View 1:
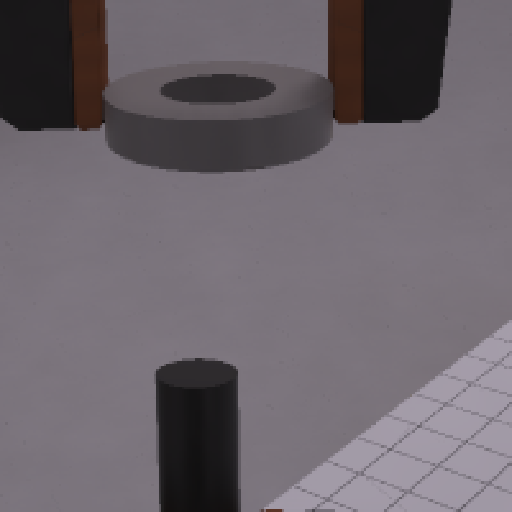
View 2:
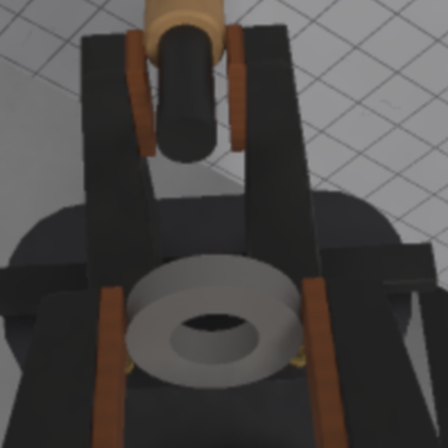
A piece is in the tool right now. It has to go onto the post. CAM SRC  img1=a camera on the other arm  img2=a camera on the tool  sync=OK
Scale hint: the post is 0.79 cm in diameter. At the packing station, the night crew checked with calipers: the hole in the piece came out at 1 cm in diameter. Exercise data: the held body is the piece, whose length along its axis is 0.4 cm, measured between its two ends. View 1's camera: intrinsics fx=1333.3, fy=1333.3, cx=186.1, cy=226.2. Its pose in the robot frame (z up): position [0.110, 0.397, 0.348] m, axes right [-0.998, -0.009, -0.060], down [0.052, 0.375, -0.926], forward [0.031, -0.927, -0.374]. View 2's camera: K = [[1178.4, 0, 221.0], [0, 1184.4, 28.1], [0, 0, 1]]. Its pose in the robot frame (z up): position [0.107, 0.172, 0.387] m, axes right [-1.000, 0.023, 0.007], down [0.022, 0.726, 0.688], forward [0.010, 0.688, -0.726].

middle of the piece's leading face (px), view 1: (219, 137)
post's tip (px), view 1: (196, 372)
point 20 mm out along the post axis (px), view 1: (191, 165)
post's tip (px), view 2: (186, 140)
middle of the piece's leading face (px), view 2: (213, 306)
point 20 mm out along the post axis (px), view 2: (189, 256)
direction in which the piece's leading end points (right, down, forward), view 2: [-0.04, -0.67, 0.74]
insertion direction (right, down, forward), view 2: [-0.04, -0.58, 0.82]
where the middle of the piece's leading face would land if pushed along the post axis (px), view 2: (207, 167)
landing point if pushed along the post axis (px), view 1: (223, 390)
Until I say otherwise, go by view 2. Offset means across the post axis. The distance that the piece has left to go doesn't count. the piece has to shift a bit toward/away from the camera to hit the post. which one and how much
toward, 4.7 mm
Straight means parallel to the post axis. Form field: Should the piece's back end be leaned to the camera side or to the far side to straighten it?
The back end should be leaned 7° to the camera side.
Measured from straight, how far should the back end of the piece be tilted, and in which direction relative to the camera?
7°, toward the camera
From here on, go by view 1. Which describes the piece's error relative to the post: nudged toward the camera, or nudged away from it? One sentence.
It's nudged toward the camera.
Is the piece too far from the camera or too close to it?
Too close to the camera, by 4.8 mm.
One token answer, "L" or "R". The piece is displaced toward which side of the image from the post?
R
